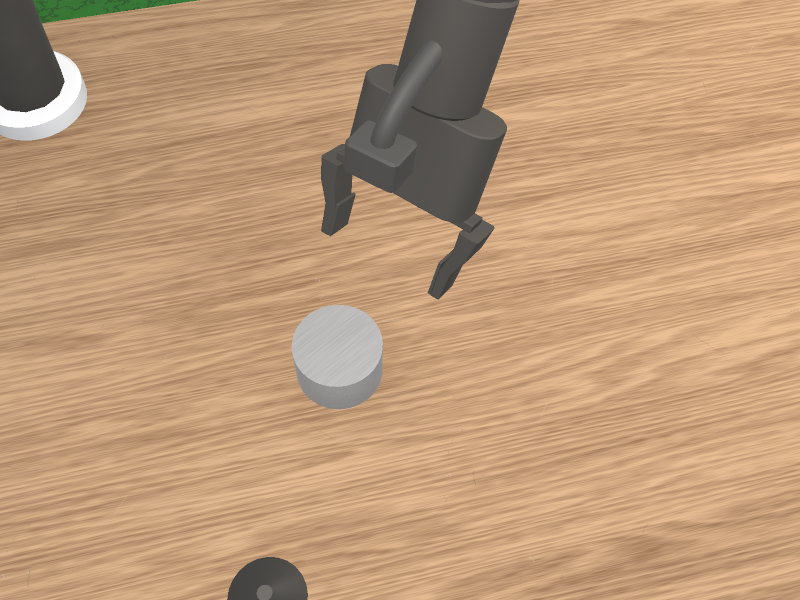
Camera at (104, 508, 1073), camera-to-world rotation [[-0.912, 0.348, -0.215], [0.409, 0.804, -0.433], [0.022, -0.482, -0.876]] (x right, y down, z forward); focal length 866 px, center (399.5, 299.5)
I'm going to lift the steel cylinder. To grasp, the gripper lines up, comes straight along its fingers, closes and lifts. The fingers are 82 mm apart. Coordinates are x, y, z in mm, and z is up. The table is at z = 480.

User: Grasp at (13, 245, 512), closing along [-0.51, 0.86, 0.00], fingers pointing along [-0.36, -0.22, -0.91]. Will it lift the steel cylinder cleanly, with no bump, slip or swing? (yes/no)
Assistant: yes
